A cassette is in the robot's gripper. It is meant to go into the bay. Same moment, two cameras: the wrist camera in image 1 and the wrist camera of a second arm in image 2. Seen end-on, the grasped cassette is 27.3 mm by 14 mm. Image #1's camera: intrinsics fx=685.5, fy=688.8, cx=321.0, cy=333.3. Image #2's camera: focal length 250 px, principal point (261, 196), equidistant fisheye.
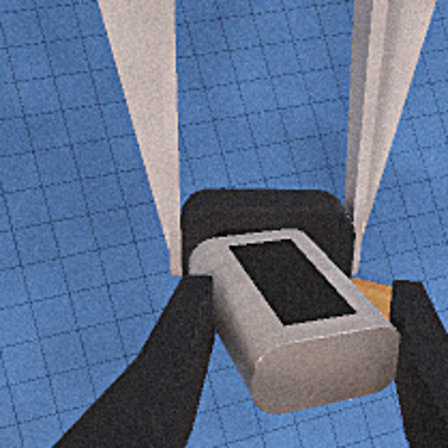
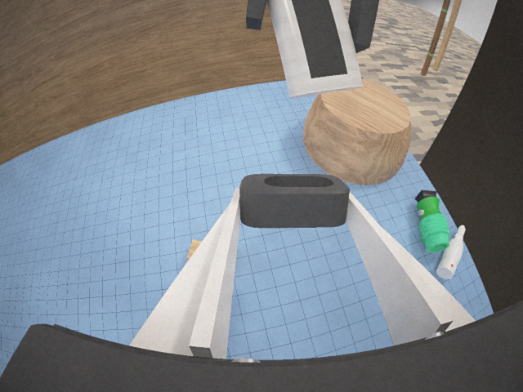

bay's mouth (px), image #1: (261, 259)
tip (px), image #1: (252, 263)
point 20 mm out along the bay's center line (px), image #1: (270, 292)
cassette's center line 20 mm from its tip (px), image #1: (284, 306)
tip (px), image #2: (326, 92)
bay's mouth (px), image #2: (299, 181)
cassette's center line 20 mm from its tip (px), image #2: (315, 40)
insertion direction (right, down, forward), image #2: [0.00, 0.94, 0.33]
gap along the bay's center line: 38.4 mm
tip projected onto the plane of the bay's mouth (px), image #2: (322, 192)
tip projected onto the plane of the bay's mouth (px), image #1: (237, 202)

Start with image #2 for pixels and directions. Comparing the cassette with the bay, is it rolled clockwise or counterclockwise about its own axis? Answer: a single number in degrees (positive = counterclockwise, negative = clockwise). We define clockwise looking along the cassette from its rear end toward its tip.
2

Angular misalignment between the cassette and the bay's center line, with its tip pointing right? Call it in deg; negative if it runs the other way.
12

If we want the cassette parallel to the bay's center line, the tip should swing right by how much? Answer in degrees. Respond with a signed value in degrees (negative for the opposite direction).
-12

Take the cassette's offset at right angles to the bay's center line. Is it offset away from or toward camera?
Toward
